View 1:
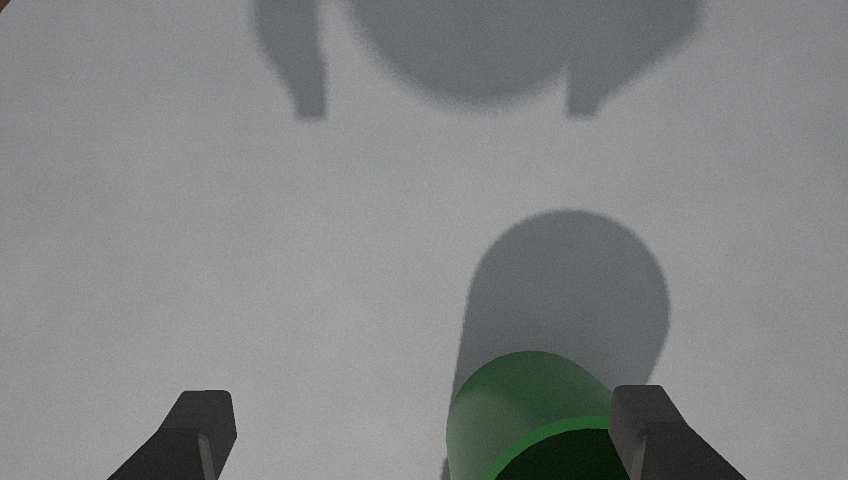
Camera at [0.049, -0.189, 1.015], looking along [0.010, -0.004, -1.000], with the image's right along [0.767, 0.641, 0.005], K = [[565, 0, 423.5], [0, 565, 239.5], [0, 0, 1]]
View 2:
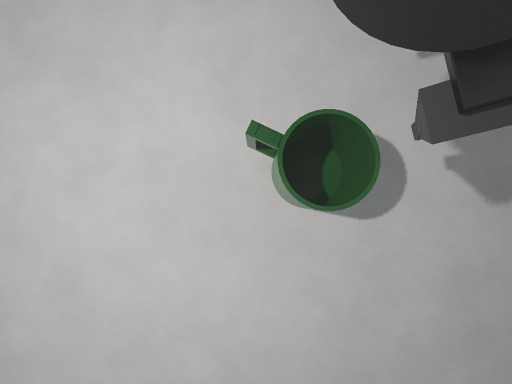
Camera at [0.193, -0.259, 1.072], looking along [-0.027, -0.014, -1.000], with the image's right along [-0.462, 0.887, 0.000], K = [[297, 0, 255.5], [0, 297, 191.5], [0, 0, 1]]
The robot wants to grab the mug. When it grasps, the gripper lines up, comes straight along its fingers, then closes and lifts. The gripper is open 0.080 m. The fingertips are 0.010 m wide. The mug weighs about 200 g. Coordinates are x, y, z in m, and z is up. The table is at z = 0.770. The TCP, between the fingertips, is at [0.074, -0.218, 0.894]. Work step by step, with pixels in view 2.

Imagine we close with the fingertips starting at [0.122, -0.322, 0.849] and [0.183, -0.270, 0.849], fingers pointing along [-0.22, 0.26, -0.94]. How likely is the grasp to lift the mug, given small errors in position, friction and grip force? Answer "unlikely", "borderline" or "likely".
Open fingertips: [226, 79] and [249, 181]
Their height above the table: 0.079 m
Way in: clear.
Between the pads: nothing. They close 0.007 m short of it.
Answer: unlikely
